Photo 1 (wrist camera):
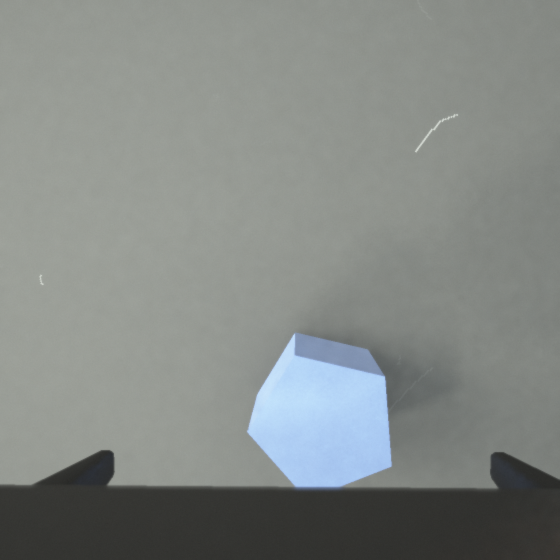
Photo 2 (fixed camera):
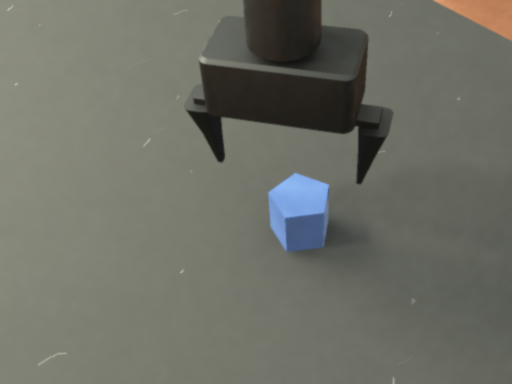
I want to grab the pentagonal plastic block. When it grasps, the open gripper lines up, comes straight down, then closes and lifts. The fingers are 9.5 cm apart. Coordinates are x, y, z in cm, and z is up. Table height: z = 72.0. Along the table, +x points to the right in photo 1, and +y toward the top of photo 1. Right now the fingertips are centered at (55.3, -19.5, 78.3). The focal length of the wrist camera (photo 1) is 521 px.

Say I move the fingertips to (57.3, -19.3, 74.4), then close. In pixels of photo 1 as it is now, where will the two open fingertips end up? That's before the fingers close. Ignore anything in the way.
(218, 407) and (510, 407)

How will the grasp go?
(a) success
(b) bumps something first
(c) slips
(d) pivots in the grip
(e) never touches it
a
